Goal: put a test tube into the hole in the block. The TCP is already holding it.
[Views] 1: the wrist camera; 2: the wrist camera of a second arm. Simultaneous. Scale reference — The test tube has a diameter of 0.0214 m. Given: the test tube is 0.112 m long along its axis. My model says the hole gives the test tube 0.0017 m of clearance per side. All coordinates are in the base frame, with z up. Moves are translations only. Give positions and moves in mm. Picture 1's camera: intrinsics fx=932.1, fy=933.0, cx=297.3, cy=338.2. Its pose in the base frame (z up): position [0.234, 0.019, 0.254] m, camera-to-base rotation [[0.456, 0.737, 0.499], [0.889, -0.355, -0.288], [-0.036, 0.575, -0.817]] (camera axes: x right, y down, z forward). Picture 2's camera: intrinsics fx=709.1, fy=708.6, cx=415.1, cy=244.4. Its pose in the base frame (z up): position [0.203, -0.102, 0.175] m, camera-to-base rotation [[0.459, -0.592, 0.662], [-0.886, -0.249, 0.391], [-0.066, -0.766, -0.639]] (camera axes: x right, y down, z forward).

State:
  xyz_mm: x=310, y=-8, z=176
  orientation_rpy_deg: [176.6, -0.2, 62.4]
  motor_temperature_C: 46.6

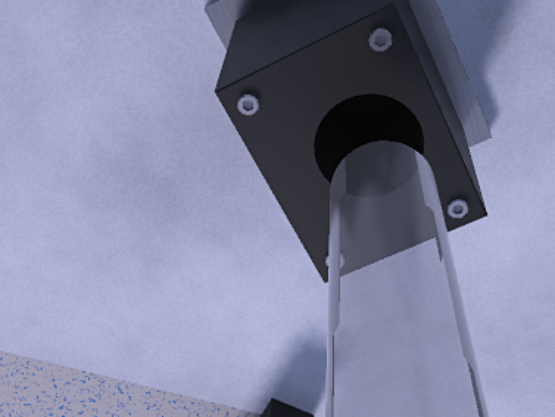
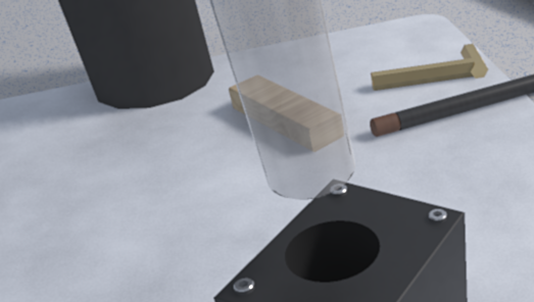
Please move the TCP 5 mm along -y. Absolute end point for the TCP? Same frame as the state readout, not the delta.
x=310, y=-13, z=176
